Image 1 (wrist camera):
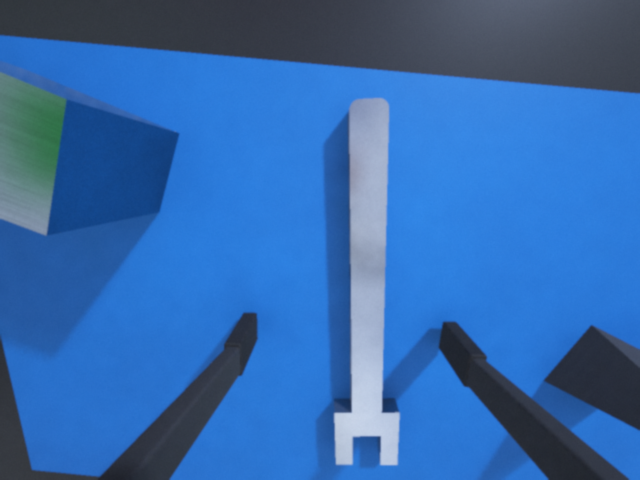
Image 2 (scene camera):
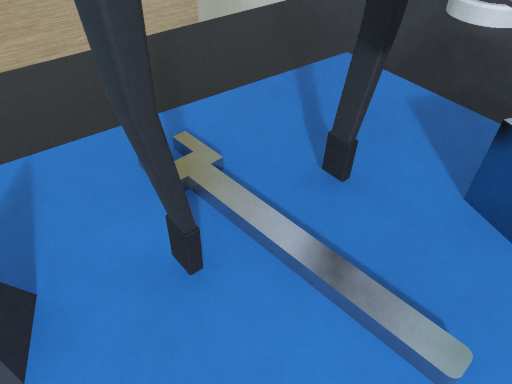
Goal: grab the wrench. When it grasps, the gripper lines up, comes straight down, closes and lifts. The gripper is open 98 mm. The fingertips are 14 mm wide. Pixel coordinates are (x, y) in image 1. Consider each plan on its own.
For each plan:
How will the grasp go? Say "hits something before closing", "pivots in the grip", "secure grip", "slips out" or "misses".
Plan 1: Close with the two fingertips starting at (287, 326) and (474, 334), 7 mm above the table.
secure grip
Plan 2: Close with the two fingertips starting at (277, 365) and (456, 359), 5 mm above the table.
secure grip
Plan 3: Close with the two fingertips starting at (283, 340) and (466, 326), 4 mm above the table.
secure grip
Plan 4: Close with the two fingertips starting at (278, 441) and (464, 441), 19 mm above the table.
misses
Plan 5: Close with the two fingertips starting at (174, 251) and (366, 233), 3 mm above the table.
hits something before closing
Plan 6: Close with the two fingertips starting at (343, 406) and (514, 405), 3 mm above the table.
hits something before closing
